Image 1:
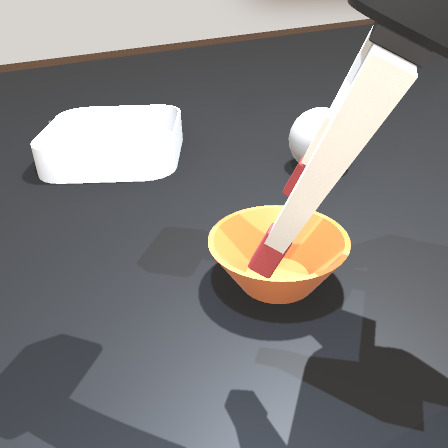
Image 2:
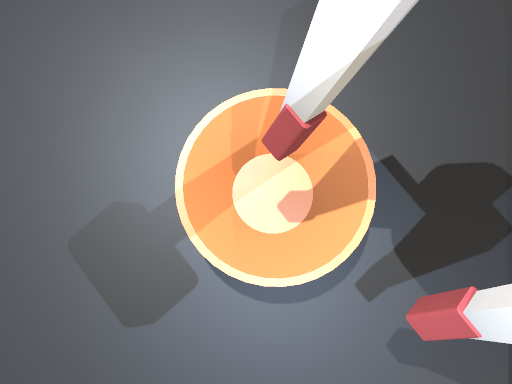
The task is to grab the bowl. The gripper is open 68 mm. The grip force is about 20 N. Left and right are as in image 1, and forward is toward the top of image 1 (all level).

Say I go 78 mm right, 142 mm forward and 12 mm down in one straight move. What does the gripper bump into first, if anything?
Nothing
